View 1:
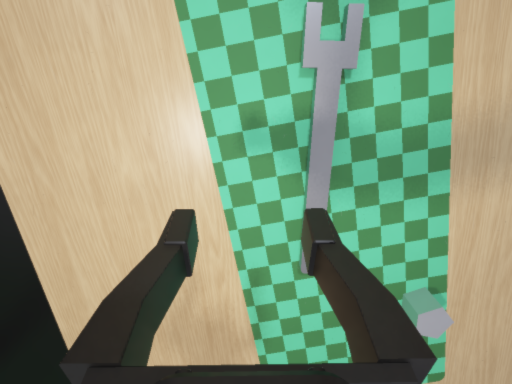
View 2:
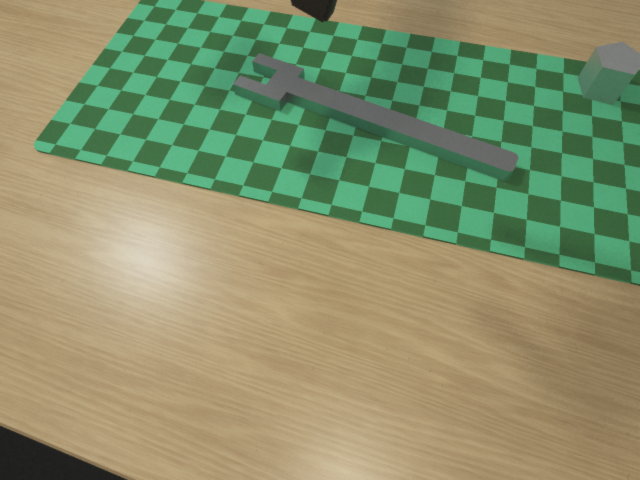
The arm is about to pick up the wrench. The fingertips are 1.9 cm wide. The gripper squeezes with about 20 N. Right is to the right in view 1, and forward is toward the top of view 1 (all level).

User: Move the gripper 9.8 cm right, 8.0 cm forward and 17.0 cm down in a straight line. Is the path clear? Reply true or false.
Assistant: false
